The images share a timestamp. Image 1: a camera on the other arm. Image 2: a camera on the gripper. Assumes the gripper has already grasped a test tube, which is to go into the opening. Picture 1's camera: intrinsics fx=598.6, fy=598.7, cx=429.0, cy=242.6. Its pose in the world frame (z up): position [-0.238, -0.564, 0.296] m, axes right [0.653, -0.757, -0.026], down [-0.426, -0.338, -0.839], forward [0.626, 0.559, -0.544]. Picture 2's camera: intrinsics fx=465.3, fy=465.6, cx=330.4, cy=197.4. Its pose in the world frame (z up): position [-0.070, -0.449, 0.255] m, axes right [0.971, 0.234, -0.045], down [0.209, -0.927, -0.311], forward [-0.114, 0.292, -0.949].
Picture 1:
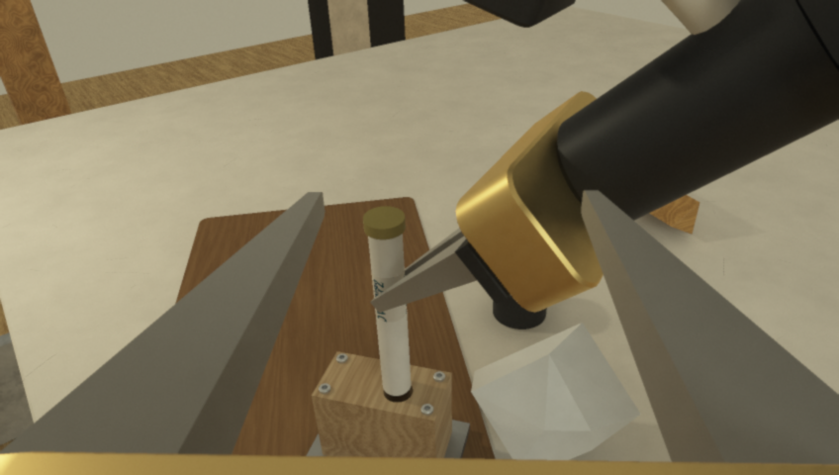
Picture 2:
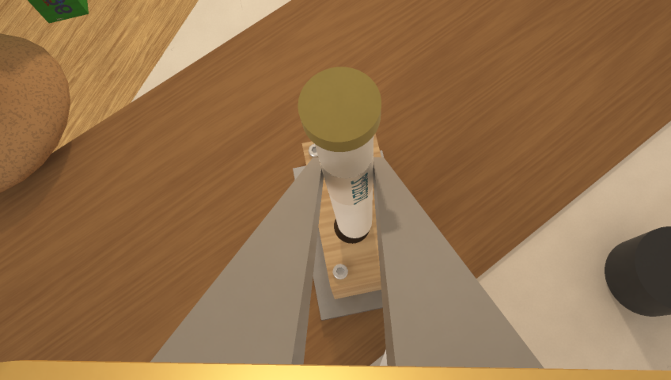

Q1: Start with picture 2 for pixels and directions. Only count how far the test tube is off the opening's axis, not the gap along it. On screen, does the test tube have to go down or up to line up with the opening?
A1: Down
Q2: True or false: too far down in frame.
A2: False
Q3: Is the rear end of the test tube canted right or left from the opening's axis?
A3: Left
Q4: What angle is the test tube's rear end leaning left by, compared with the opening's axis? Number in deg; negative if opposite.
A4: 2
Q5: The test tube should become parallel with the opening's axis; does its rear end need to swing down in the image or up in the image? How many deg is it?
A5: Up, 1 degree
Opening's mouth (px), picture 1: (398,391)
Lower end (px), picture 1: (396,385)
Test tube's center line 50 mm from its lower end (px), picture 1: (391,316)
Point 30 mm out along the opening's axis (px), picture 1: (394,349)
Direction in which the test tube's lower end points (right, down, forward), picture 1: [0.02, 0.82, 0.58]
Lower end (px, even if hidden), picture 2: (354,221)
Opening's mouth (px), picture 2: (351,225)
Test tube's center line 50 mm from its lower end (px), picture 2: (350,186)
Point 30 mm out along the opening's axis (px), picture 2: (351,205)
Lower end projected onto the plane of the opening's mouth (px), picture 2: (354,222)
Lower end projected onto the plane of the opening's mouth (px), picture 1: (397,388)
